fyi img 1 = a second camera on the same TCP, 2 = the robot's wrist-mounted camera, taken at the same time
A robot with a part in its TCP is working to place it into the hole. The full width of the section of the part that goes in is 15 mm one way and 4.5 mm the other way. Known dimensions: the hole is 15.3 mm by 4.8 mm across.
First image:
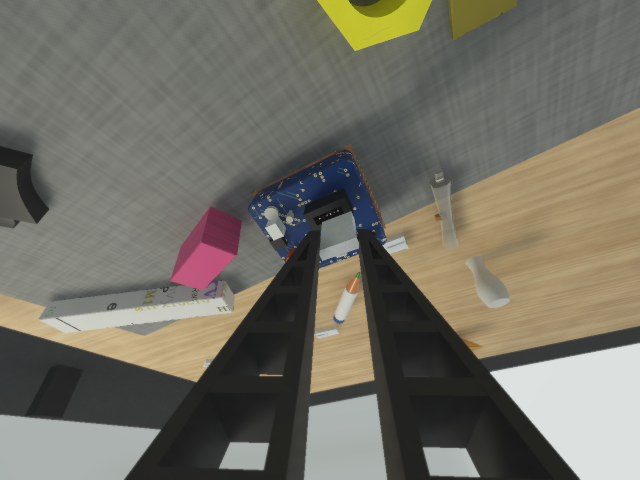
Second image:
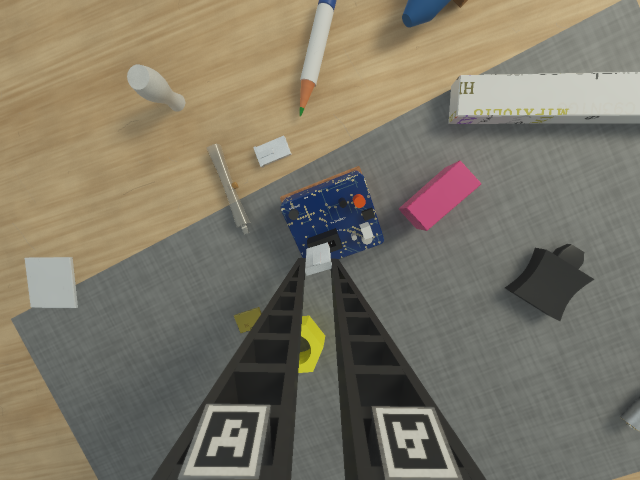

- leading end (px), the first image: (338, 220)
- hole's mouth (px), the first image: (328, 216)
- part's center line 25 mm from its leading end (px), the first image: (338, 247)
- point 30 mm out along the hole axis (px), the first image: (327, 251)
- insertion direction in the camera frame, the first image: [0.04, -0.54, 0.84]
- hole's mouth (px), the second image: (324, 246)
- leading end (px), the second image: (318, 248)
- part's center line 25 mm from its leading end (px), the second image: (318, 267)
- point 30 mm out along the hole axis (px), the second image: (326, 266)
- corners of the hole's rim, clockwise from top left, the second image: (313, 247), (334, 239), (336, 245), (315, 253)
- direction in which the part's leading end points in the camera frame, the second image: [-0.01, -0.43, 0.90]
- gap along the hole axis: 4 mm
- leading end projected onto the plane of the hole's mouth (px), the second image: (318, 245)
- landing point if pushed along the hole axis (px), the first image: (338, 216)

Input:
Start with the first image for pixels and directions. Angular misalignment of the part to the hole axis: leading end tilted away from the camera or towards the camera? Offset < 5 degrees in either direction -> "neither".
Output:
neither

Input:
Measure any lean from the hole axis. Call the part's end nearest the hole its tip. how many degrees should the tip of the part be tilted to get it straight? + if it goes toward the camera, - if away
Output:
+3°

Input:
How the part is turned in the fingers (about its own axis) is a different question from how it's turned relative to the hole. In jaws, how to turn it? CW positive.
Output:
+21°

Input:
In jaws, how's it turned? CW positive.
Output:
-21°

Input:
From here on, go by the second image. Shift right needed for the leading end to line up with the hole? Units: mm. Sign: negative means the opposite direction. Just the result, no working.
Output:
+5

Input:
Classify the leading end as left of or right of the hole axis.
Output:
left
